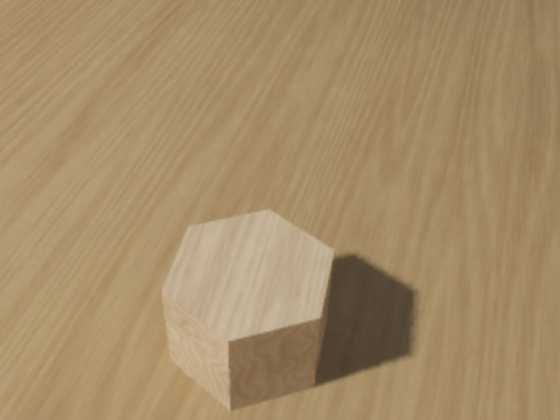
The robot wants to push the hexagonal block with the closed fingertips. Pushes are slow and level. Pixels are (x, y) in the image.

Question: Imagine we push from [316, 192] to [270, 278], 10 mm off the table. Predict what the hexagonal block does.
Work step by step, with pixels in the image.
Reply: In the image, it goes mostly down.
The center of mass is at [250, 306]. Projected to the push's height, it's at [250, 317].
The push's line passes through the center of mass.
Pushing down, through the center of mass, slides it with almost no turn.
Answer: It slides along with almost no turn.
